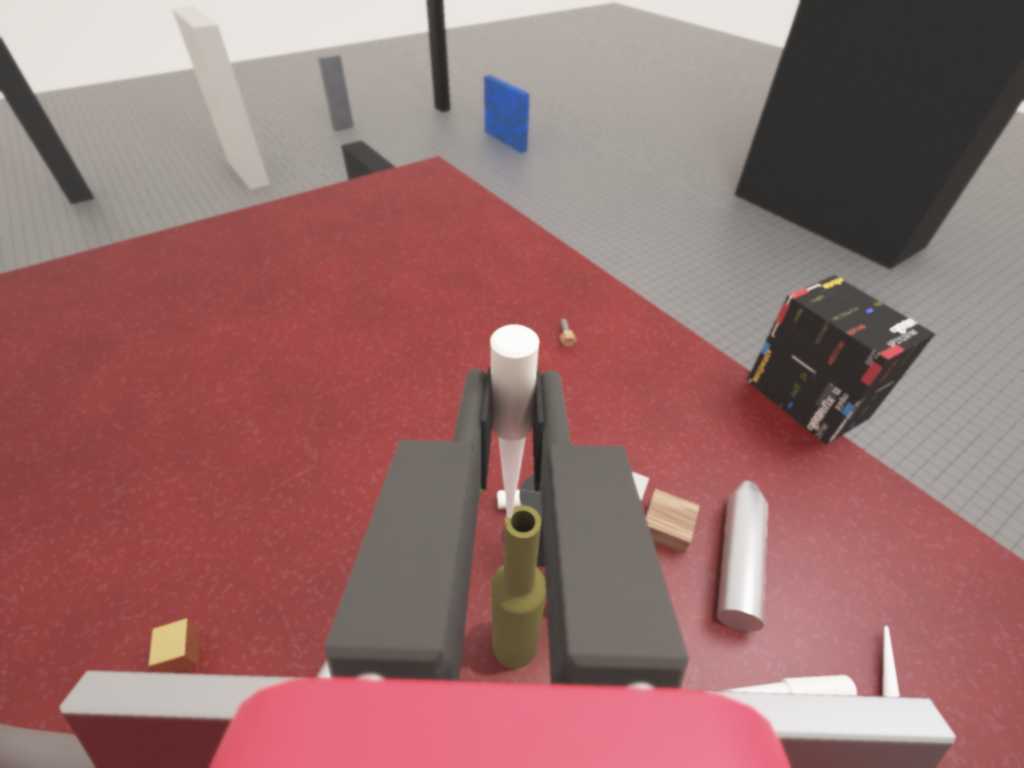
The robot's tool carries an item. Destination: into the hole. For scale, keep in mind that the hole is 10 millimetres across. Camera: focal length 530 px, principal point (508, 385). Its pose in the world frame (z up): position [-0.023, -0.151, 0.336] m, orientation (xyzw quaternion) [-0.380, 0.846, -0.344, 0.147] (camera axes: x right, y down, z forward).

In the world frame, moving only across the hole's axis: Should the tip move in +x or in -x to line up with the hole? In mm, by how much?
-x, 3 mm

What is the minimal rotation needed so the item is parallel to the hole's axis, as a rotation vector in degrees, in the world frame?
[0, 0, 0]

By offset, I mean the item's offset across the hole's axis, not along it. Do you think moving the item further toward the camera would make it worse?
Yes

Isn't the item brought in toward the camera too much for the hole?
Yes

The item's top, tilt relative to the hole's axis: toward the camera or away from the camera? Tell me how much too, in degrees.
0°

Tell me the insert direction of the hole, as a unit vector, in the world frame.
[0.00, 0.00, -1.00]

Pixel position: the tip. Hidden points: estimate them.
(509, 515)

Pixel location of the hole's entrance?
(523, 521)

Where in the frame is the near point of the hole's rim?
(522, 532)

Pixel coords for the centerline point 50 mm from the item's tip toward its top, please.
(511, 435)

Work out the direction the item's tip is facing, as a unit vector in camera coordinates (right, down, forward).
[-0.01, 0.69, 0.72]

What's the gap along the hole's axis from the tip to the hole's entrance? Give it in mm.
7 mm

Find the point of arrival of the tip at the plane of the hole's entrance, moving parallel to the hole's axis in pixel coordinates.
(509, 524)
